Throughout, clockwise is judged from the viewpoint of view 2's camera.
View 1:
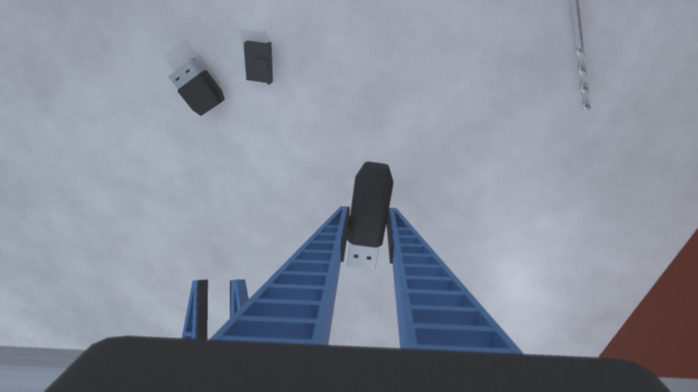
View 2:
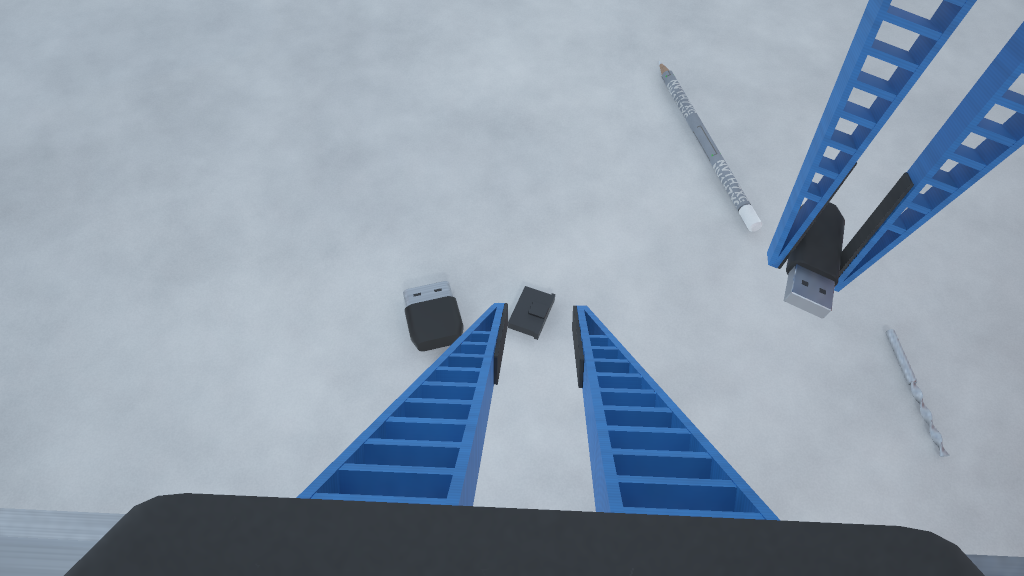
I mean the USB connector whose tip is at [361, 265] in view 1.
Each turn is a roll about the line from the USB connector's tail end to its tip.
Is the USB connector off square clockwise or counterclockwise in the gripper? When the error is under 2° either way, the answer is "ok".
ok
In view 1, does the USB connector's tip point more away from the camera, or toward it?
Away
